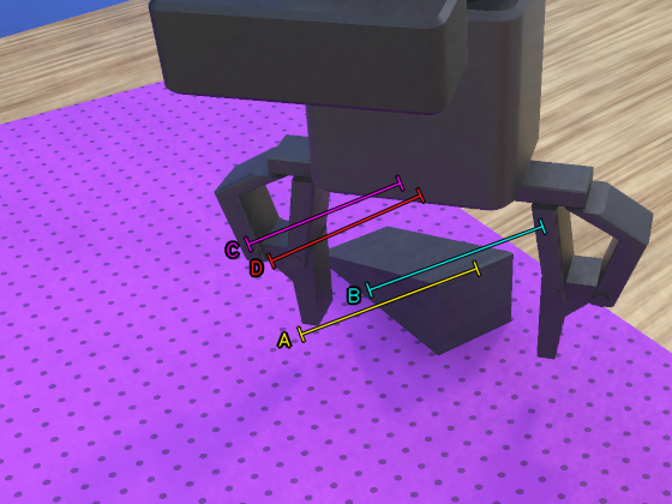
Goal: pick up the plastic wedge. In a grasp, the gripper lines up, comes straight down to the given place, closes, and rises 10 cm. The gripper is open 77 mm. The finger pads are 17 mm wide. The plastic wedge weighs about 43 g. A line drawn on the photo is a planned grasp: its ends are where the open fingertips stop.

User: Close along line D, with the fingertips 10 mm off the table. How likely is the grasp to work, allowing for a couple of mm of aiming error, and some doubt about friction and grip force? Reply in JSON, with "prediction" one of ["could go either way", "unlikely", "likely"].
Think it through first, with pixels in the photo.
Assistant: Open fingertips: (271, 261) and (420, 195)
Way in: clear.
Between the pads: nothing. They close 4 mm short of it.
Answer: {"prediction": "unlikely"}
